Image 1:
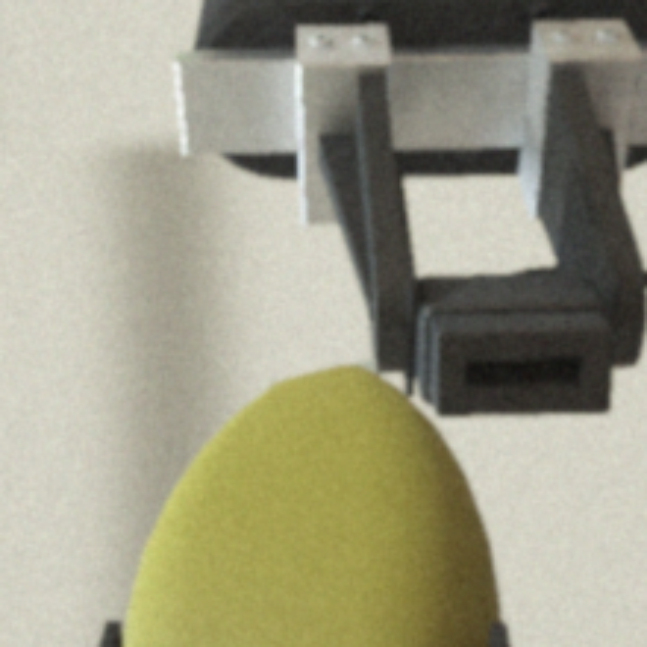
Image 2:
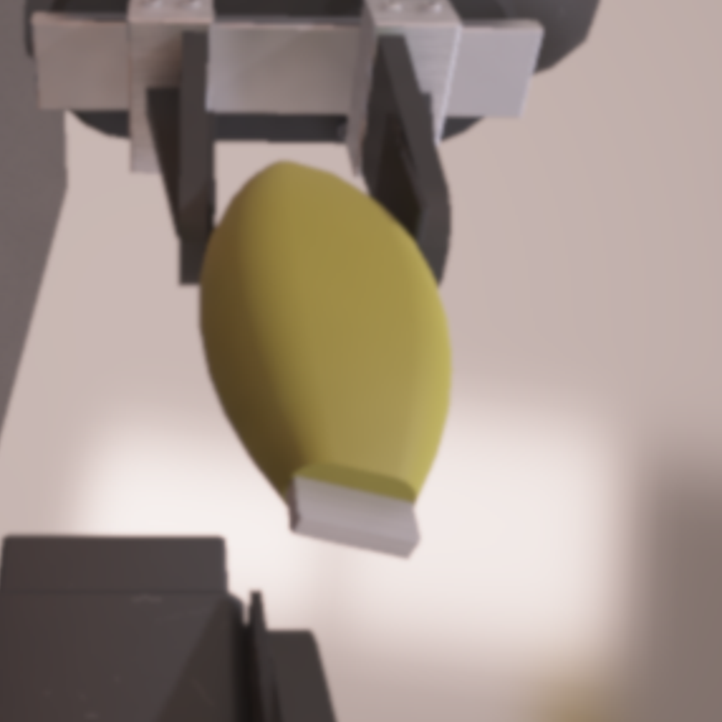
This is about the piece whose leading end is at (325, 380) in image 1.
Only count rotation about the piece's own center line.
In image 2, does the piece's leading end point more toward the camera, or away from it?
Toward
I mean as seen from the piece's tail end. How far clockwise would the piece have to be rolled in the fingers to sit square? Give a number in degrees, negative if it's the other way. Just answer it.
16
